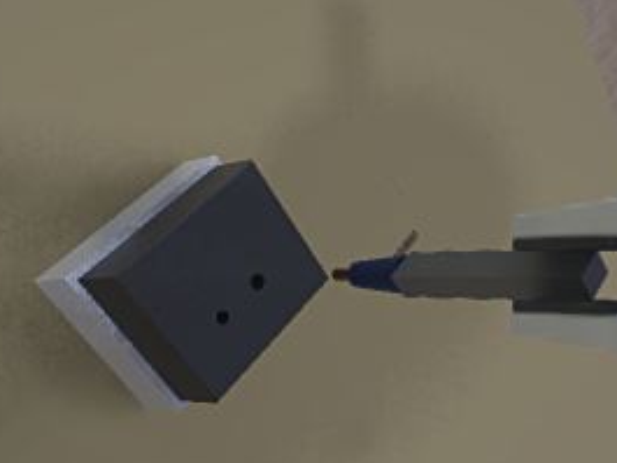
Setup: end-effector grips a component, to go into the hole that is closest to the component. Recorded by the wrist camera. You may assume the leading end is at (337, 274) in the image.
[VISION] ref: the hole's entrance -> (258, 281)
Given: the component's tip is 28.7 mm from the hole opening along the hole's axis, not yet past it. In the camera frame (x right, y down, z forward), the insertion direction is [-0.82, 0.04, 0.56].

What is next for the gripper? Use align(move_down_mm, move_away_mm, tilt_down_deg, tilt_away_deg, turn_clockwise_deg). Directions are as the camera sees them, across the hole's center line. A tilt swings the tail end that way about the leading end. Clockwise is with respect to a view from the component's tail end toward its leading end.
align(0.6, 1.0, -2, 3, 0)
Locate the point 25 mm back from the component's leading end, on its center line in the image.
(418, 274)
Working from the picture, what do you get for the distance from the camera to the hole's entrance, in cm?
21.0 cm
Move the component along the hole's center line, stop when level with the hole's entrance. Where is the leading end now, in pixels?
(254, 279)
